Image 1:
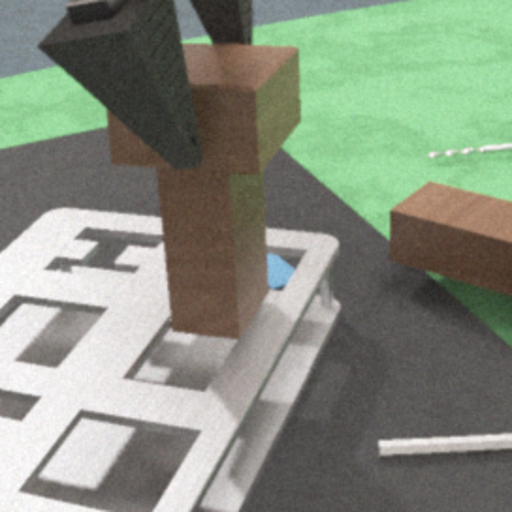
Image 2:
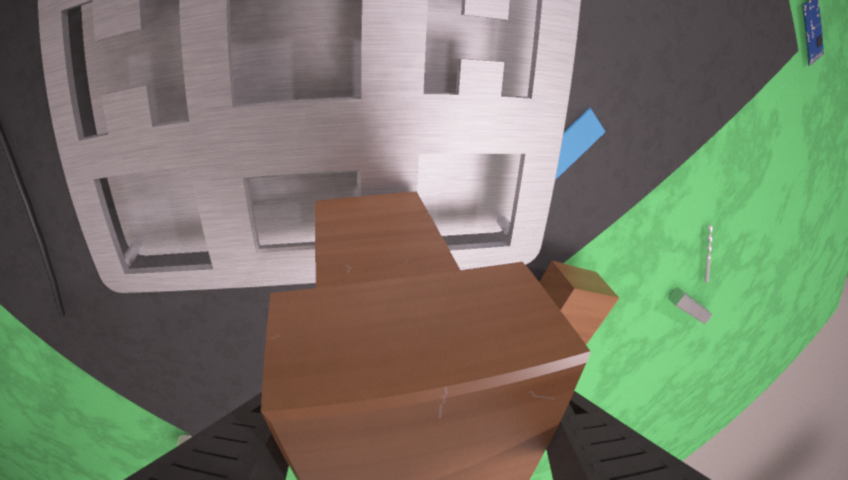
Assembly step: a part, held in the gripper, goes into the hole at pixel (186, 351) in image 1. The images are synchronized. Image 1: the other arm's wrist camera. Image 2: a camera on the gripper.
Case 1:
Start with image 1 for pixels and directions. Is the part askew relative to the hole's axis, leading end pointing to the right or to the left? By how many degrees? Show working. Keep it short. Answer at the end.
Leading end at (222, 311)
50 mm back along its center line: (211, 167)
If it were straight, that would be at (209, 169)
The difference has a component of 2.2 px to the right
At about 3.32 px/mm, that's 2.2 / 3.32 = 0.7 mm
Its rear end leans asin(0.7 / 50) = 1° that way, so its leading end points to the left
Answer: left, 1°
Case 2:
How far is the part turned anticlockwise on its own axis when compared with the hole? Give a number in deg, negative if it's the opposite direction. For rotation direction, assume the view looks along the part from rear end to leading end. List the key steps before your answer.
Across its leading end, its midline runs from (189, 307) to (254, 315)
Matched to the hole, that would run from (190, 307) to (254, 315)
So it's rolled about 2° anticlockwise
Answer: 2
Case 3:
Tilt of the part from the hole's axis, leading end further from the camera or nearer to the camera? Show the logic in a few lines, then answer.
If it were straight, the part would be seen about 59° from end-on
It's seen about 61° from end-on
Its rear end leans 61 - 59 = 2° further from the camera, so its leading end points nearer to the camera
Answer: nearer
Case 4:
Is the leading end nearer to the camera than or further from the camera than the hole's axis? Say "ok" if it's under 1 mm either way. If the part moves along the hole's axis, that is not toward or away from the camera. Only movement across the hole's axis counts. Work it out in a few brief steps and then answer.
Image 1: leading end at (222, 311), hole at (186, 351)
Image 2: leading end at (368, 227), hole at (304, 213)
Let g be the gap along the axis, d the offset away from image 1's camera, and s the offset to the right in image 1
s ≈ 12.6 mm
In image 1 it looks 11.8 mm out along the axis: 0.84 g + 0.55 d - 0.01 s = 11.8
In image 2 it looks 1.7 mm out along the axis: 0.45 g - 0.53 d + 0.71 s = 1.7
Solving: g = 3.4 mm, d = 16.5 mm
Answer: further
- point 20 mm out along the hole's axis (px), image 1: (179, 296)
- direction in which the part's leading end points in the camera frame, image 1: [0.03, 0.89, 0.46]
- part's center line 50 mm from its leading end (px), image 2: (396, 336)
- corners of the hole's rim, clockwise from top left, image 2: (246, 180), (357, 172), (359, 243), (258, 250)
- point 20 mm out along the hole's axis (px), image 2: (300, 245)
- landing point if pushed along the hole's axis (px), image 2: (367, 222)
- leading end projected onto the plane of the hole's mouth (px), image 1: (222, 320)
